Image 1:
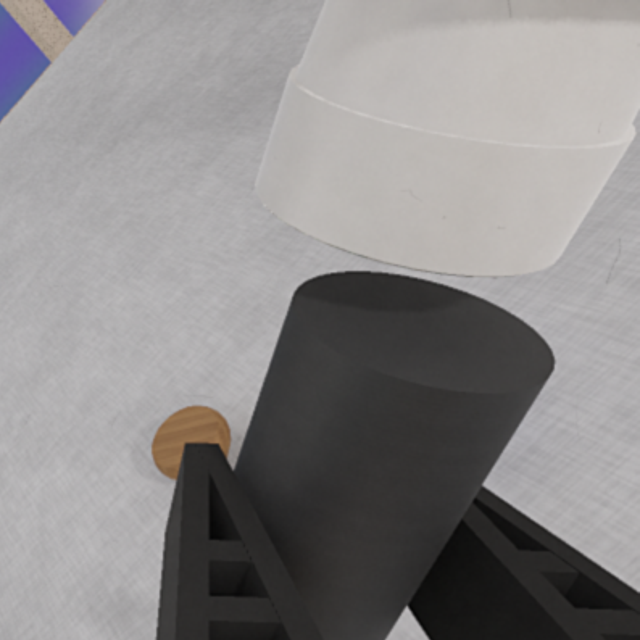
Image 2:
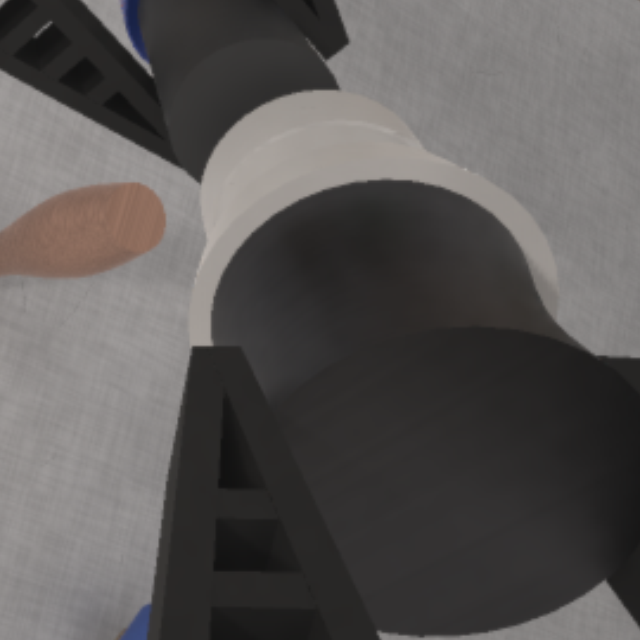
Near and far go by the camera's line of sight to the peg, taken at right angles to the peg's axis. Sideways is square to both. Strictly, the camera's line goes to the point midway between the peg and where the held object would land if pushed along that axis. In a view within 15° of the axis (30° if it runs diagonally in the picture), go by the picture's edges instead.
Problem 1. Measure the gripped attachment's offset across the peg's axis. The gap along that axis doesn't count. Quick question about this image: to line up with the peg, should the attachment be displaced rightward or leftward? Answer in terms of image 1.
It should be displaced rightward.
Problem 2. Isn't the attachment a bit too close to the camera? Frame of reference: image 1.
No
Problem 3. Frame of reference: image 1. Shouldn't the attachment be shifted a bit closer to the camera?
Yes
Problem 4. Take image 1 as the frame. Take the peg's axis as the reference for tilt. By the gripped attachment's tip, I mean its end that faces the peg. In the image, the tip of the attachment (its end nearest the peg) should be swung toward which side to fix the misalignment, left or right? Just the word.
right
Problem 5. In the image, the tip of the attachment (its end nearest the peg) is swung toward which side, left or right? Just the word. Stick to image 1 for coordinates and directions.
left
